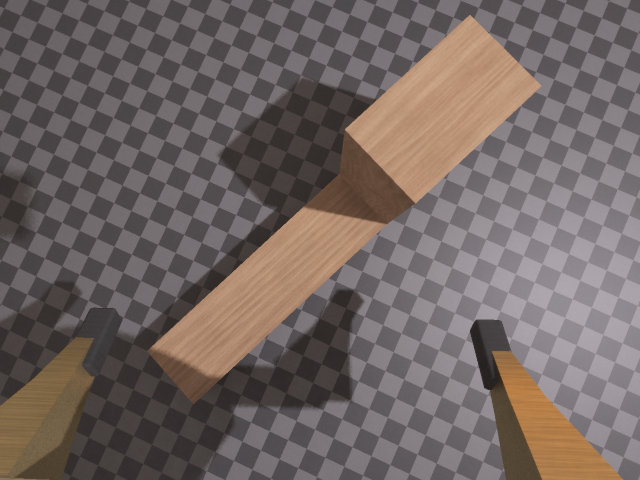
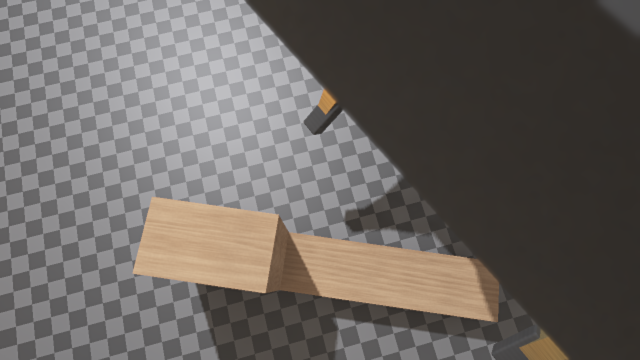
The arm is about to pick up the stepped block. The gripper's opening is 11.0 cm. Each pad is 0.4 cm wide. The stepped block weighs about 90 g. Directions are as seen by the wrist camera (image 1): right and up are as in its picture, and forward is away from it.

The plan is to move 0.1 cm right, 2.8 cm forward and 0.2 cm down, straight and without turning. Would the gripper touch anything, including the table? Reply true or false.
false

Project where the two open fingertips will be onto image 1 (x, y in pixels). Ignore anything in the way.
[157, 305] and [445, 314]

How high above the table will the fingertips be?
2.7 cm
